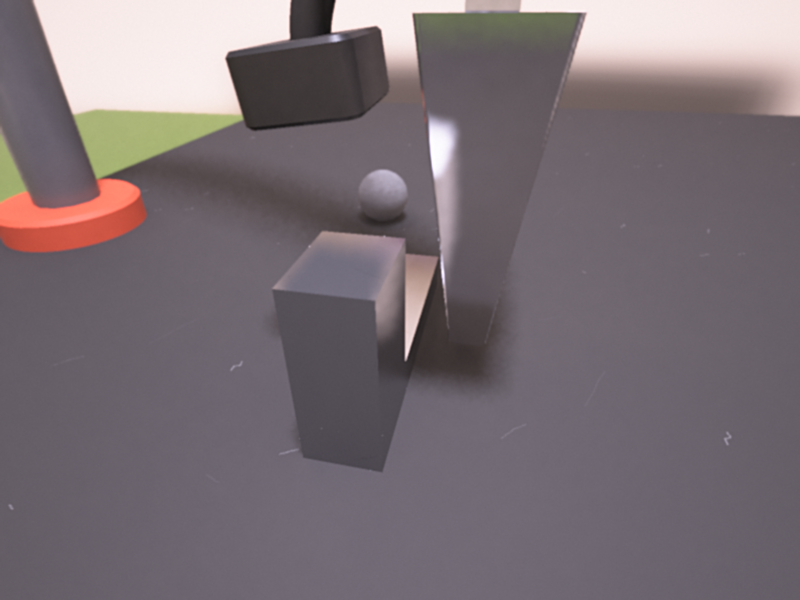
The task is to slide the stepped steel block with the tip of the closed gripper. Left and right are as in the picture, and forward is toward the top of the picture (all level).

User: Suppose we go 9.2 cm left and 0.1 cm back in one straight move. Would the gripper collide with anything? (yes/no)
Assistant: yes
